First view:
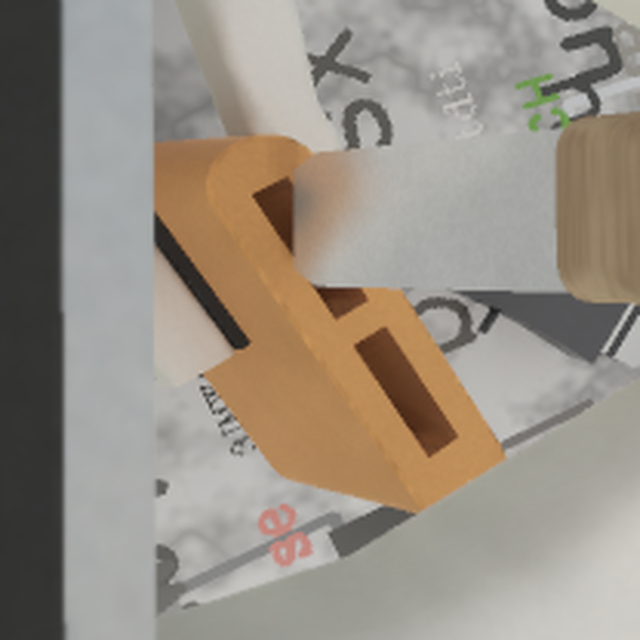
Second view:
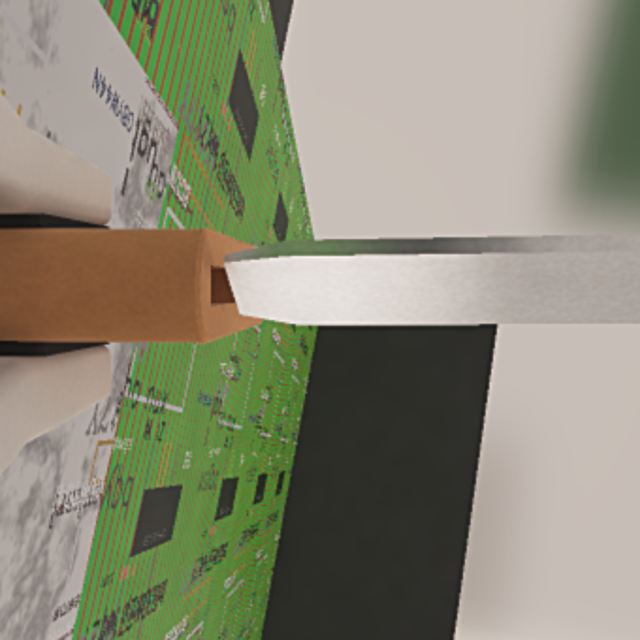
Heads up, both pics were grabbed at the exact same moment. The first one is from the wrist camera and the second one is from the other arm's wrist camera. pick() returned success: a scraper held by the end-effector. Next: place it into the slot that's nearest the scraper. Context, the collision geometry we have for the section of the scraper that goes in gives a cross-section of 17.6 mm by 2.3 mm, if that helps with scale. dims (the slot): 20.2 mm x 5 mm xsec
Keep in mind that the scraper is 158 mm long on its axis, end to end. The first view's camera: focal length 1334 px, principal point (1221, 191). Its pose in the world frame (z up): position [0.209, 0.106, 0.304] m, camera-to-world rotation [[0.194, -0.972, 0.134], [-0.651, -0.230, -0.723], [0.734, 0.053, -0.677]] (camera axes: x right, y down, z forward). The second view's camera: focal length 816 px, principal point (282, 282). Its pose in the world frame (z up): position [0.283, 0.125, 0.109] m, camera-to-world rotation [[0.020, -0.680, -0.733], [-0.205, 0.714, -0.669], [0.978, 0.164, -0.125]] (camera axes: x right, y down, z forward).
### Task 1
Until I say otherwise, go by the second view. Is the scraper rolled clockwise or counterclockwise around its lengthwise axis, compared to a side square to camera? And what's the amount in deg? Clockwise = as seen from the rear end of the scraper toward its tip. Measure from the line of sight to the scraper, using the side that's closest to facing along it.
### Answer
Clockwise, 30 degrees
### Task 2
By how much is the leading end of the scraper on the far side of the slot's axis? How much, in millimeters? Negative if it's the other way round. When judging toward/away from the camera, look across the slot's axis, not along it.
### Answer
-4.7
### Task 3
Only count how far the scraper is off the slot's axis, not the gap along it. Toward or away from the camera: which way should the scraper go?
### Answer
Away from the camera
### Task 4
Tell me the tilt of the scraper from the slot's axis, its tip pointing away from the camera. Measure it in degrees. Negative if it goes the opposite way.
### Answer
1
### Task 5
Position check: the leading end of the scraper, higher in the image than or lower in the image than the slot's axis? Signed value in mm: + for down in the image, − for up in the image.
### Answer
0.0
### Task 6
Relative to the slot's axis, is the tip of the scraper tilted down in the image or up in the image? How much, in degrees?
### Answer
Down, 1 degree
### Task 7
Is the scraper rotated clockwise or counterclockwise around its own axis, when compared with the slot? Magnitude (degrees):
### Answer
Clockwise, 30 degrees
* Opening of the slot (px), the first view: (312, 249)
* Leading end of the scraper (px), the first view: (298, 220)
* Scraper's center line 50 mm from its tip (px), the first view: (492, 213)
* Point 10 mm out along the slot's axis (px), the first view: (345, 250)
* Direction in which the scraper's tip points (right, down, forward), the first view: [-0.83, 0.03, 0.56]
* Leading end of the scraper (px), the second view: (232, 286)
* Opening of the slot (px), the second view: (225, 285)
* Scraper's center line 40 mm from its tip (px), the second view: (553, 282)
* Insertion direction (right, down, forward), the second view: [-0.99, 0.00, 0.10]
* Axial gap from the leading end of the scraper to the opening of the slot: 1.8 mm
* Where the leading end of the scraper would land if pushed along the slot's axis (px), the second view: (218, 286)
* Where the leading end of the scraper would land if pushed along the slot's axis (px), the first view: (292, 220)
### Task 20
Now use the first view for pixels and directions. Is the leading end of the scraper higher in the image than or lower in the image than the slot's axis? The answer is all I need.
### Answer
Higher
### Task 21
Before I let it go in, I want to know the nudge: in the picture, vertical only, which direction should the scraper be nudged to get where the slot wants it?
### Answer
Down
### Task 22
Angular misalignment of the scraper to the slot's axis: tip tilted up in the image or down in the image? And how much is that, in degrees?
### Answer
Down, 1 degree
